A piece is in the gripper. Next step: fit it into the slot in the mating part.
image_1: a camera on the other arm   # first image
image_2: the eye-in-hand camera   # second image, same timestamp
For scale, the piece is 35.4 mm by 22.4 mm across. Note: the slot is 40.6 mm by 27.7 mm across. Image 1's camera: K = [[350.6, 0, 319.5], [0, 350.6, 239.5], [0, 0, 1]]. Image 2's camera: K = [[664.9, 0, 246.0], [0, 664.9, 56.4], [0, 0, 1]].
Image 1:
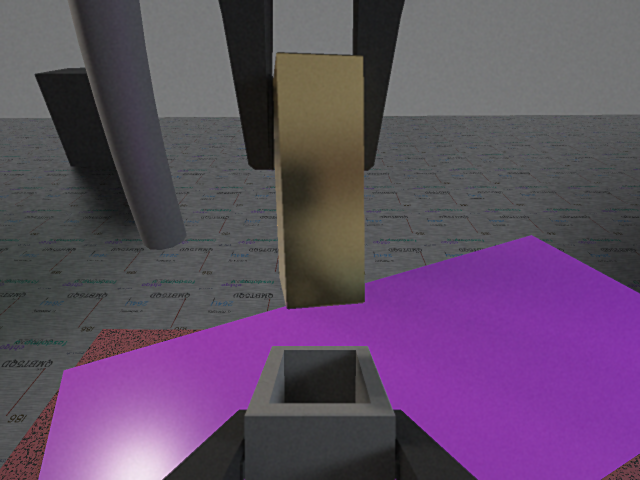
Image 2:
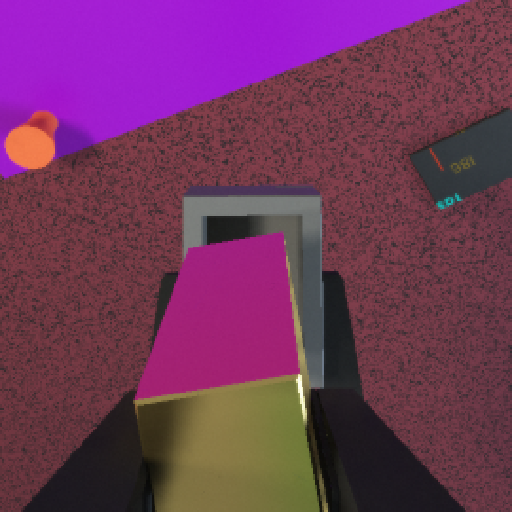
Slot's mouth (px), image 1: (319, 372)
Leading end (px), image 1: (316, 289)
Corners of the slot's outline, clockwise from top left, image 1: (284, 350), (355, 350), (371, 403), (268, 403)
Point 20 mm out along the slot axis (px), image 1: (319, 311)
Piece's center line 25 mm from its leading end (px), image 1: (314, 213)
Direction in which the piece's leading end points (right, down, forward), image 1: [0.03, 0.99, 0.14]
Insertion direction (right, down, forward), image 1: [0.00, 1.00, 0.04]
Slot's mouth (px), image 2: (252, 291)
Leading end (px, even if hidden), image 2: (249, 313)
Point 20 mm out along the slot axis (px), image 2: (253, 313)
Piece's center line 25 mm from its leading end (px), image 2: (246, 365)
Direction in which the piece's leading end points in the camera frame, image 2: [0.02, -0.02, 1.00]
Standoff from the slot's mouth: 26.9 mm
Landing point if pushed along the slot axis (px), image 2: (248, 283)
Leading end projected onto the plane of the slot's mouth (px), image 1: (316, 369)
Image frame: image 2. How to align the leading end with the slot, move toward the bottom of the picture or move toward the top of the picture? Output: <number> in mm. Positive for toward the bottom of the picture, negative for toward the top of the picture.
2.0
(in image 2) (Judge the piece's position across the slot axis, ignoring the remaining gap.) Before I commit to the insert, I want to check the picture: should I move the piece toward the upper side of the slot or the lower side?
Move it toward the lower side in the picture.
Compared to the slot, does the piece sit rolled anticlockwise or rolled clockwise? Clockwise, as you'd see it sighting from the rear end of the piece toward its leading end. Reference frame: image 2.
Anticlockwise
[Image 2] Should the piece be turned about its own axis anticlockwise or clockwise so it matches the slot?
Clockwise
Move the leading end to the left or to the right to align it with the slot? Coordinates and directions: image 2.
Right
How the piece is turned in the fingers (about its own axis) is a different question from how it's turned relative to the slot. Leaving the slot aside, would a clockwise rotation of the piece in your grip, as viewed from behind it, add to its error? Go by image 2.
No
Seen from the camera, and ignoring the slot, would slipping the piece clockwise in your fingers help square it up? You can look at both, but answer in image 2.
Yes
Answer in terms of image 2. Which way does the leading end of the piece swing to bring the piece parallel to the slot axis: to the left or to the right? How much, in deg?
1 degree left
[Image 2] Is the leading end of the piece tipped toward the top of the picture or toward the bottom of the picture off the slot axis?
Up
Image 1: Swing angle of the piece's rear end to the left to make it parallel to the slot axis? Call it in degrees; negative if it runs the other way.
-1
